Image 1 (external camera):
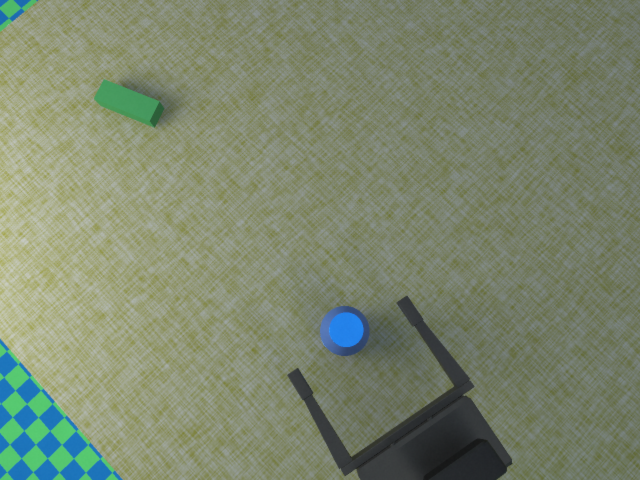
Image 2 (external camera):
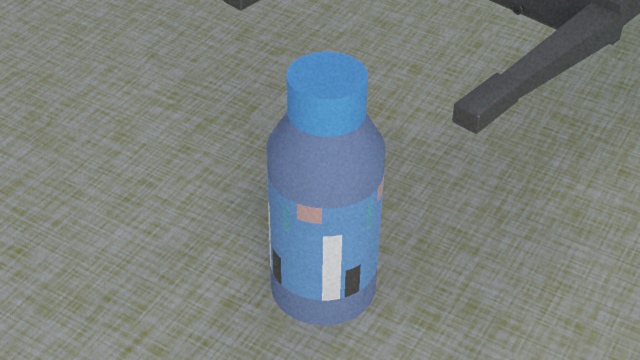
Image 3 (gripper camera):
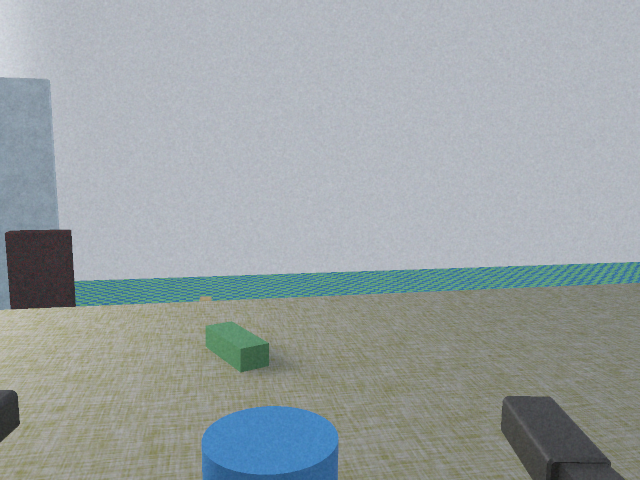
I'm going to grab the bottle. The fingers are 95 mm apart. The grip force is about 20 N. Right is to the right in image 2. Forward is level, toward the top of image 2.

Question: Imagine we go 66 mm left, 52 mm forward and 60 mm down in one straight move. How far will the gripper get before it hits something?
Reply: About 43 mm
